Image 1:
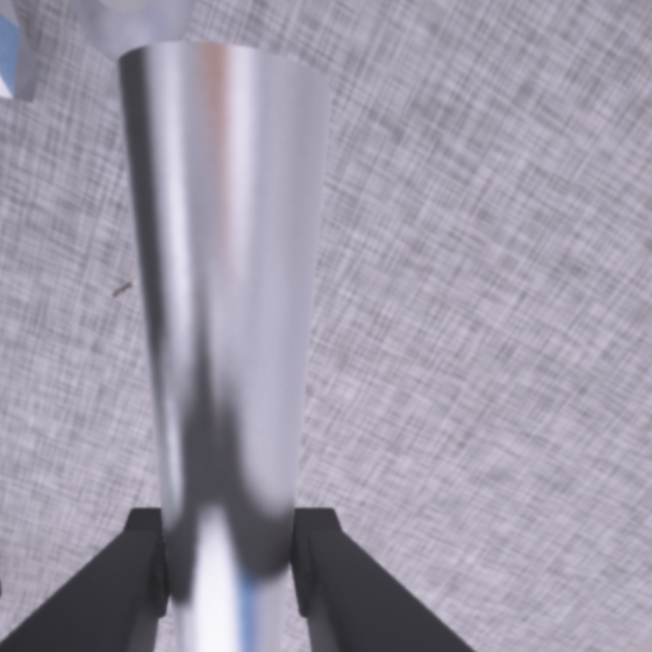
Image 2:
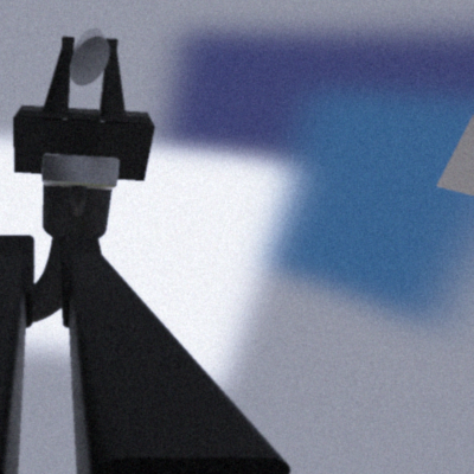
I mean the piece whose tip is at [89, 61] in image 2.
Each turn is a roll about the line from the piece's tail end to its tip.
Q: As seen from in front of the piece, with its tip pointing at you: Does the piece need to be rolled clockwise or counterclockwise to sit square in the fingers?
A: counterclockwise
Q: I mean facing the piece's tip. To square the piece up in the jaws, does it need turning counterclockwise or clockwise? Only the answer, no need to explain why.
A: counterclockwise
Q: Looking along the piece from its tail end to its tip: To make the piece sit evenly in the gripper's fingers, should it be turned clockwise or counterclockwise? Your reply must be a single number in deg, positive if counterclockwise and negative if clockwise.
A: -30
